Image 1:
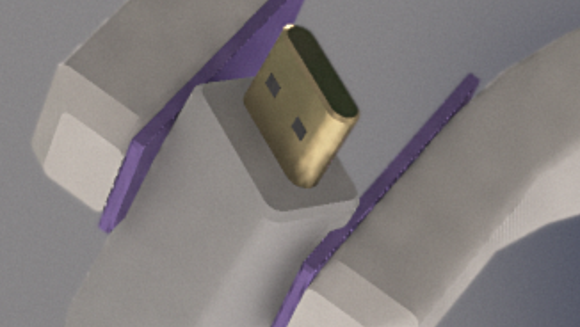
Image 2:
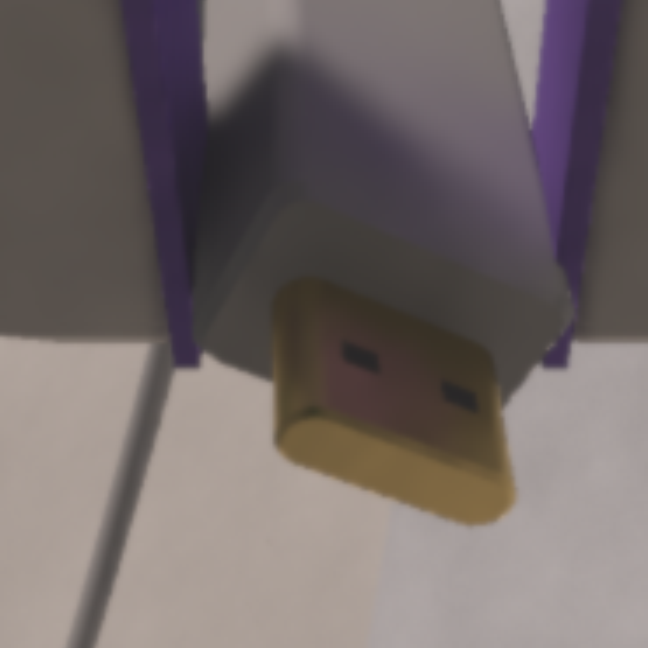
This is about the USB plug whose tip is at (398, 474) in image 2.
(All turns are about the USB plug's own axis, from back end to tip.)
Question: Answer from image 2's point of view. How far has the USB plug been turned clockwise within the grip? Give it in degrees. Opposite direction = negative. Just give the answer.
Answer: 29

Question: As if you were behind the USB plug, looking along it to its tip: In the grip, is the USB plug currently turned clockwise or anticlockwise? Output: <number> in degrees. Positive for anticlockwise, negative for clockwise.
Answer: 29

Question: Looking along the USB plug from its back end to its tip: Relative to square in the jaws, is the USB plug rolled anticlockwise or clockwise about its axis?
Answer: Anticlockwise

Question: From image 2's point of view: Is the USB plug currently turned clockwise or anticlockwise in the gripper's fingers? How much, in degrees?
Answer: Clockwise, 29°
